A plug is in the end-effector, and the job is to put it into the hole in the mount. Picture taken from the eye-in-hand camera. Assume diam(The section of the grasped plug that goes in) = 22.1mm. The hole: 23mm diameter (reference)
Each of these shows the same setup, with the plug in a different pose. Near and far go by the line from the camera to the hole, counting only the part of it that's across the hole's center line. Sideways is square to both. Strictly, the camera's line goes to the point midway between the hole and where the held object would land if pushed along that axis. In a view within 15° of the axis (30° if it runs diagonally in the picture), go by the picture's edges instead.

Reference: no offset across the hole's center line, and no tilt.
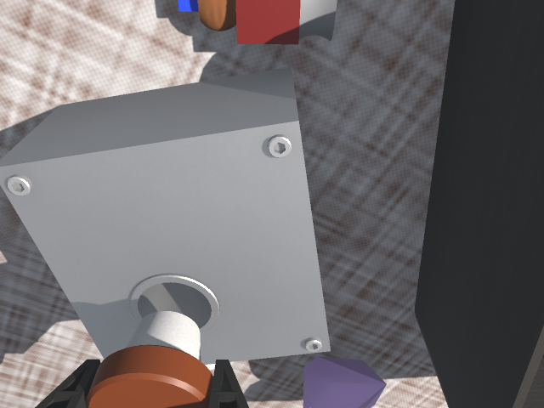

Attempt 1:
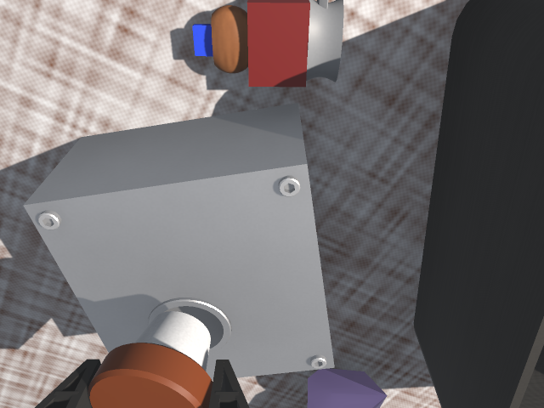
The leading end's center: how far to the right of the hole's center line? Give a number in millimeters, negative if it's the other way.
-2.4
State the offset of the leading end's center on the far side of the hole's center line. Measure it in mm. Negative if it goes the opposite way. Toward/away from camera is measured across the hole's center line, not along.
-12.6
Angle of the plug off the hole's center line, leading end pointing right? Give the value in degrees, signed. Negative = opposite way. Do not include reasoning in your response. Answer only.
10
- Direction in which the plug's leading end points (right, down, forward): [0.16, -0.53, 0.83]

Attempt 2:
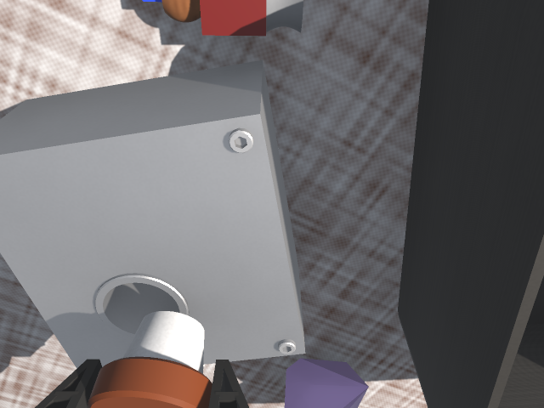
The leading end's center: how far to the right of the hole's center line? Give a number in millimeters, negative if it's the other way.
10.3
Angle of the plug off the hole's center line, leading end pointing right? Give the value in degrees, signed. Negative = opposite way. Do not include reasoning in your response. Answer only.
1
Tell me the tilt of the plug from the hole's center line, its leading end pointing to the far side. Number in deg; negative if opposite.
-12
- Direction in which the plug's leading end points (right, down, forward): [0.08, -0.70, 0.71]

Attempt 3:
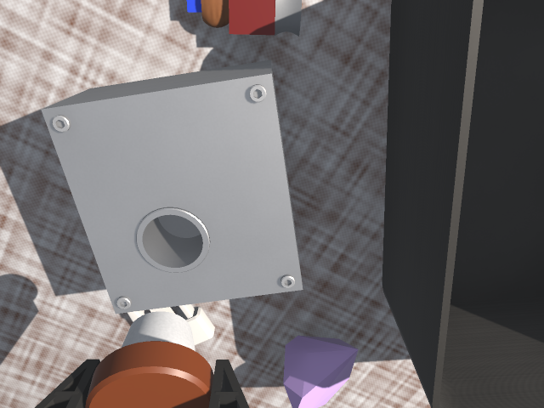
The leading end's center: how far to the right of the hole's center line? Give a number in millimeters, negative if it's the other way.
6.9
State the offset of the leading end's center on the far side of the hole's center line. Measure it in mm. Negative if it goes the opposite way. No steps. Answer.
5.0
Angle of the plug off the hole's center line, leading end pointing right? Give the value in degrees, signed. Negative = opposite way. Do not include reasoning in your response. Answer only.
-9
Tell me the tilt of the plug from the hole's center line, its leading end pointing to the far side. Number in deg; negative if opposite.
-3
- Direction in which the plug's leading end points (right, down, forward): [-0.13, -0.50, 0.86]

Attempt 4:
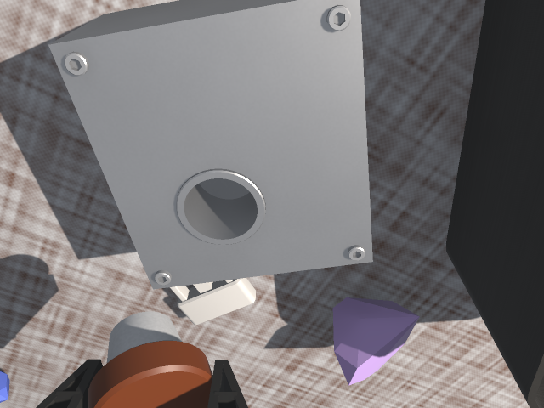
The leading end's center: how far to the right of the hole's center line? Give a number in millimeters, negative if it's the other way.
-13.8
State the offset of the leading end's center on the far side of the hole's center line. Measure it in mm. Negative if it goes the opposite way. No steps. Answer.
31.3
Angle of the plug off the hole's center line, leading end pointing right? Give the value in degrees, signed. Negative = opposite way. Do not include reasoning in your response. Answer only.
-21
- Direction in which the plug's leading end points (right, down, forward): [-0.37, -0.52, 0.77]

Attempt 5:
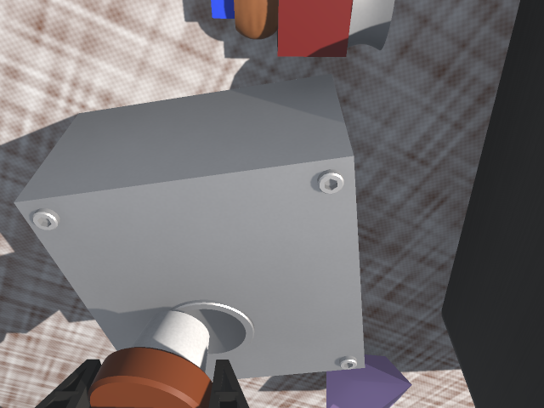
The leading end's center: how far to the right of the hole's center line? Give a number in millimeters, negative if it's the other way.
-8.4
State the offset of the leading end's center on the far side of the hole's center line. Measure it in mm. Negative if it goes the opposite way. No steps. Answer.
-1.3
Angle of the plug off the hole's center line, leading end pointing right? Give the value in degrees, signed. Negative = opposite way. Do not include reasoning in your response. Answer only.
9
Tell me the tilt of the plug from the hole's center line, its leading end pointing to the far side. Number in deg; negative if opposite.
1
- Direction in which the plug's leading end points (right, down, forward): [0.15, -0.59, 0.80]

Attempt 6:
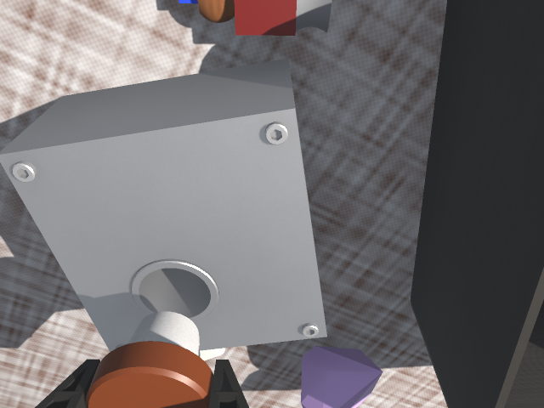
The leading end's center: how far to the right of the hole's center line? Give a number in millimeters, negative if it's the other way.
0.9
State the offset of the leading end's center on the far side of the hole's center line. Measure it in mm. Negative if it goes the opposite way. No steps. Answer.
1.8
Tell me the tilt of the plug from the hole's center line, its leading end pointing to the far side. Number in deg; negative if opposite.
4
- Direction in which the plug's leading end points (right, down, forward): [-0.02, -0.50, 0.87]

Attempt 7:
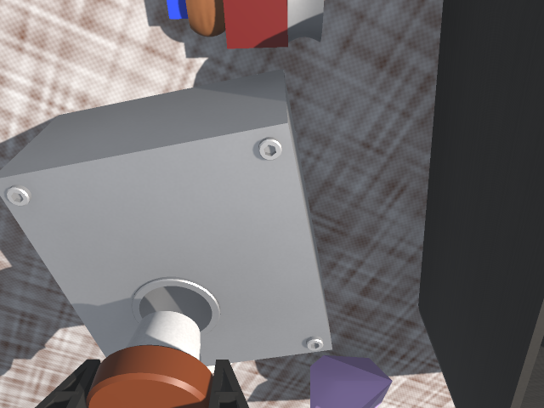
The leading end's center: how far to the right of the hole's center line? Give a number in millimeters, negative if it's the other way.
-0.6
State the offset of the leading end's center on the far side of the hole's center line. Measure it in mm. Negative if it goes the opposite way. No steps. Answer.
-2.2
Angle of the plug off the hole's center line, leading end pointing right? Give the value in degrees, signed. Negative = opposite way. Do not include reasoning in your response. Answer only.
0
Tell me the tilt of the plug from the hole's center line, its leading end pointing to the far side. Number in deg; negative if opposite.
0
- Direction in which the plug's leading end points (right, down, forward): [0.00, -0.55, 0.83]
